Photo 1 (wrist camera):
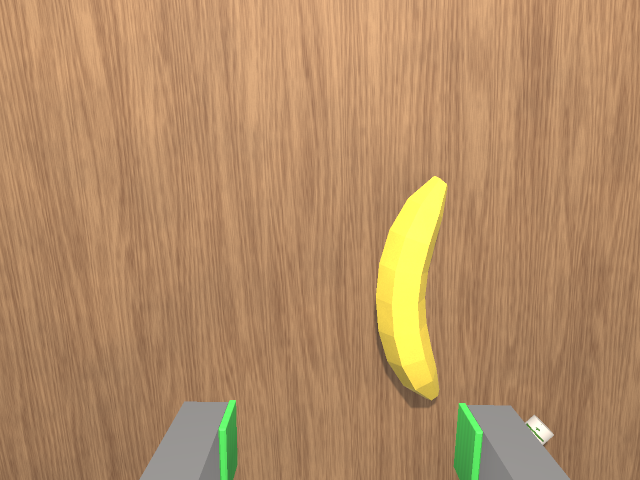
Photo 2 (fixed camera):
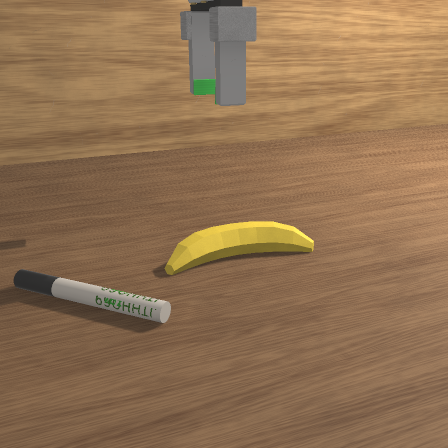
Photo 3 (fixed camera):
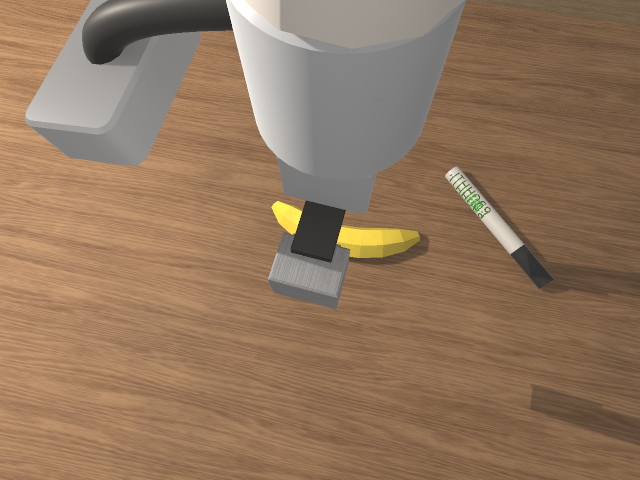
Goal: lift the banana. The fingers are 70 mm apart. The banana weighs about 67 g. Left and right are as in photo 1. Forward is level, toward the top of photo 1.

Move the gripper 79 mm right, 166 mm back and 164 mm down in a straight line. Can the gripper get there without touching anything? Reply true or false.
false
